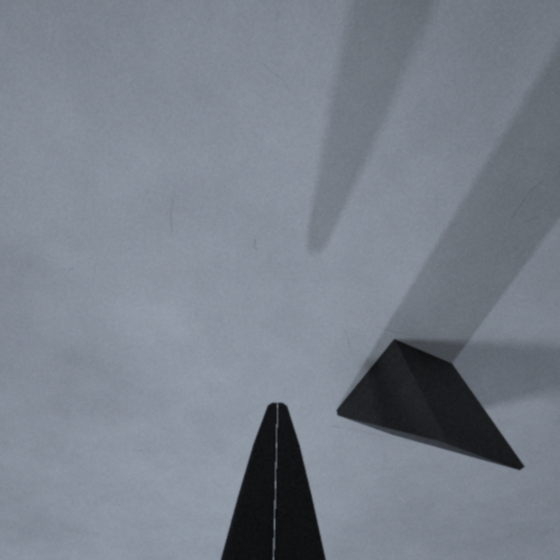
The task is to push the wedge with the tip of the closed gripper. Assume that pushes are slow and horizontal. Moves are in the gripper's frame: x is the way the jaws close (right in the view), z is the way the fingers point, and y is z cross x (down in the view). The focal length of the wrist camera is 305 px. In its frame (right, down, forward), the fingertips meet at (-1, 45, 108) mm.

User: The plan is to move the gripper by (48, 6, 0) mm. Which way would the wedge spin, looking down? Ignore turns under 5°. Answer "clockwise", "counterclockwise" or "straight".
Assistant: straight

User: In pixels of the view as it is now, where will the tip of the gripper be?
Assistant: (410, 421)

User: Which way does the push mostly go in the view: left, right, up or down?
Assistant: right

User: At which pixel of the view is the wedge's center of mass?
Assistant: (413, 406)

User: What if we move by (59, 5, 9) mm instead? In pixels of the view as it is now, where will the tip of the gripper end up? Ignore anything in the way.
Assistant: (429, 399)

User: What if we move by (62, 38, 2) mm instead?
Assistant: (425, 472)
